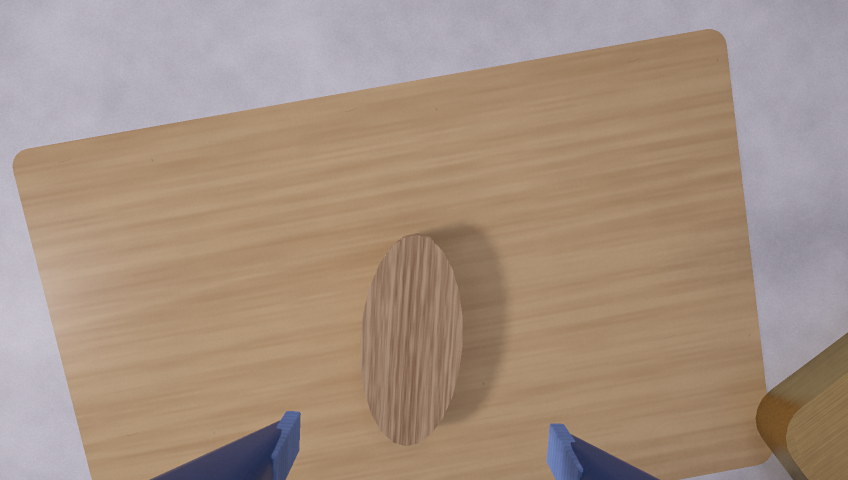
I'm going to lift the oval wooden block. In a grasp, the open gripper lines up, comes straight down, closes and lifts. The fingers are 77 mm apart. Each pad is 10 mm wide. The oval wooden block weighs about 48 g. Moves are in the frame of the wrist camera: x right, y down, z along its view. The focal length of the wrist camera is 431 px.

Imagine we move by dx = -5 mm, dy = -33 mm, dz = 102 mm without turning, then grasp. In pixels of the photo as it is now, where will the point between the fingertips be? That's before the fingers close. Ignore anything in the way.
(416, 291)

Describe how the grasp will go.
It's held firmly, and lifts cleanly.

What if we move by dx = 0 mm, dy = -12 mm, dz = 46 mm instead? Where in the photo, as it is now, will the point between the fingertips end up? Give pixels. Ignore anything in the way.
(424, 358)

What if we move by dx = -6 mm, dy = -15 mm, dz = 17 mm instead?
(408, 373)

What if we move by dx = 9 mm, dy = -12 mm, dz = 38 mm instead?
(447, 363)
